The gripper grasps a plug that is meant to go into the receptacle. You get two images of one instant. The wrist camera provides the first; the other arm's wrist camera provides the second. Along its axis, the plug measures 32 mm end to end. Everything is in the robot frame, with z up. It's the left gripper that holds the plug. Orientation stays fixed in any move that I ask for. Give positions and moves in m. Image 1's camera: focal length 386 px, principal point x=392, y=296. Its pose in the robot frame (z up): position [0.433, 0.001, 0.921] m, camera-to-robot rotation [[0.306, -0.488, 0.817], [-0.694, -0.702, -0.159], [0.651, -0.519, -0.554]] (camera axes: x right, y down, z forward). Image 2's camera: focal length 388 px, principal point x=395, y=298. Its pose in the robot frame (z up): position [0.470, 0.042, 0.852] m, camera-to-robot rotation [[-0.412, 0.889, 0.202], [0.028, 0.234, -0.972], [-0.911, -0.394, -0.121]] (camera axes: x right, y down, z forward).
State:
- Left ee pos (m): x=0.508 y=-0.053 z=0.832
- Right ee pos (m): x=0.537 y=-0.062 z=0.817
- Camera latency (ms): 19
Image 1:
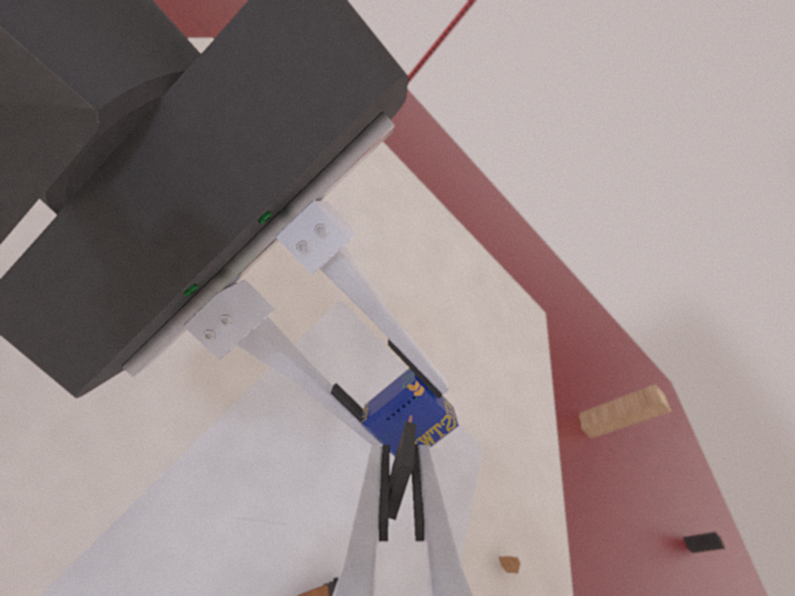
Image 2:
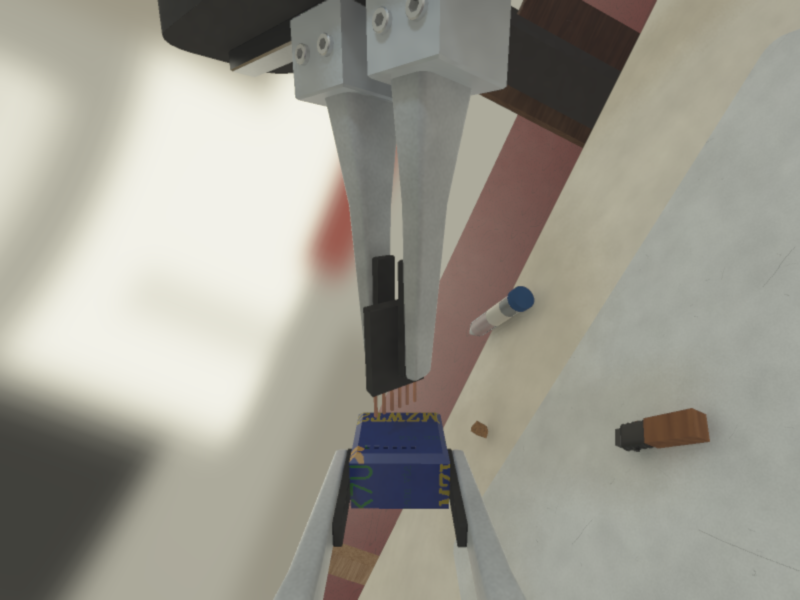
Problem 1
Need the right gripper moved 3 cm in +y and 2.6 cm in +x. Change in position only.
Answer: x=0.026 y=0.030 z=0.000
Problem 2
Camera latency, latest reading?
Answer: 19 ms
